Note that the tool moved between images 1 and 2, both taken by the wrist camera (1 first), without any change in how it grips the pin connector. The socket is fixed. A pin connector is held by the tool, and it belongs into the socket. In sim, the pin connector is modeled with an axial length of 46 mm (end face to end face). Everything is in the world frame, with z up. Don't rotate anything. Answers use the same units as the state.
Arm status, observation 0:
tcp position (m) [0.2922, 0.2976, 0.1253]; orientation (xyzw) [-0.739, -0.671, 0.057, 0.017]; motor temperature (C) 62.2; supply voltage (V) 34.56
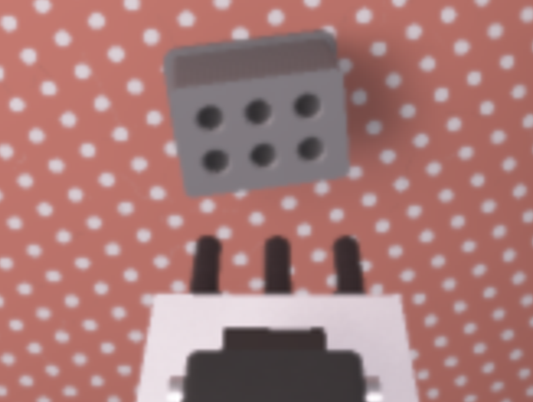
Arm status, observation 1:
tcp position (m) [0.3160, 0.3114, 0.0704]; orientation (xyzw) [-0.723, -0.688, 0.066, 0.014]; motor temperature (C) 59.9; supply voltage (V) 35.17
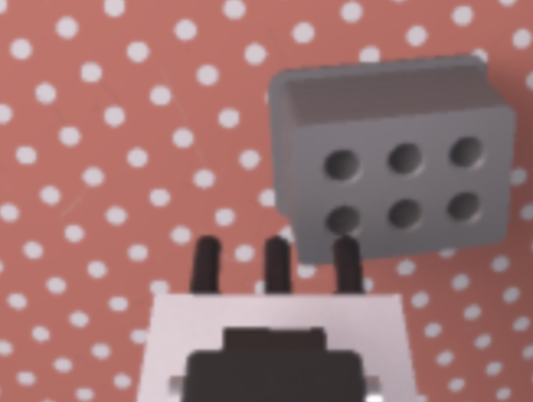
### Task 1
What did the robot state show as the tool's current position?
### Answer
[0.3160, 0.3114, 0.0704]
